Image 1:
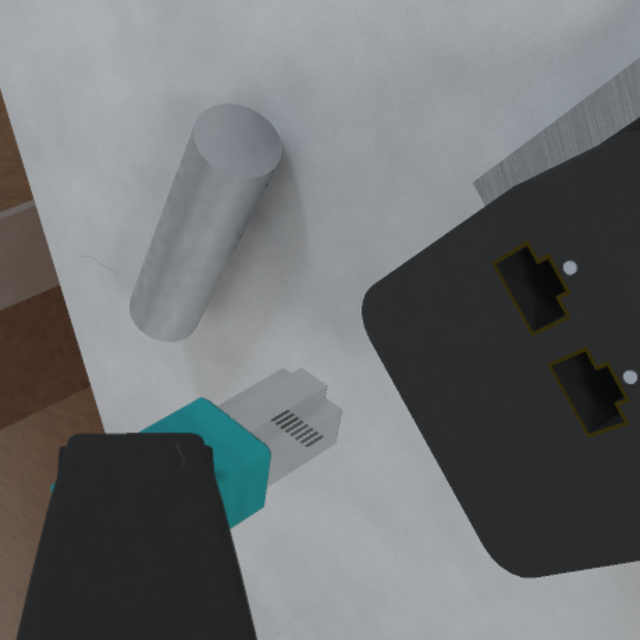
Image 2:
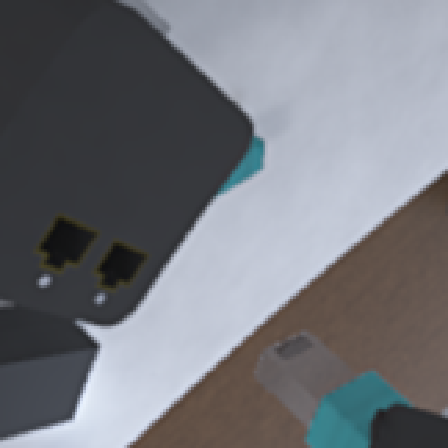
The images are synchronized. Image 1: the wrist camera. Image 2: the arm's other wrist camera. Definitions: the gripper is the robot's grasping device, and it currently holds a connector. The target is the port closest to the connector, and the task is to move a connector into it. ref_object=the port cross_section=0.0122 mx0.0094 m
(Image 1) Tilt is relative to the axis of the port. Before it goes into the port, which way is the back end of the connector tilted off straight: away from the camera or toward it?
The back end is tilted 3° toward the camera.

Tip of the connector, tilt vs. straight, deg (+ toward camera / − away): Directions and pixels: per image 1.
-3°

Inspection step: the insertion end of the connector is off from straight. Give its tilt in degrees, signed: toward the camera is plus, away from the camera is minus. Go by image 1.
-3°

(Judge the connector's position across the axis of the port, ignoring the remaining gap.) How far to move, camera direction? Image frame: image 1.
5.9 mm toward the camera.

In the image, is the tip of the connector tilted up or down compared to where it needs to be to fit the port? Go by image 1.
up

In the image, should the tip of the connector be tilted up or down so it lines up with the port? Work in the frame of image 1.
down

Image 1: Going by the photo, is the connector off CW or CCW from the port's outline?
It's off 36° CCW.

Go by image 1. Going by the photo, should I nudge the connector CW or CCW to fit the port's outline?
Nudge it 36° CW.
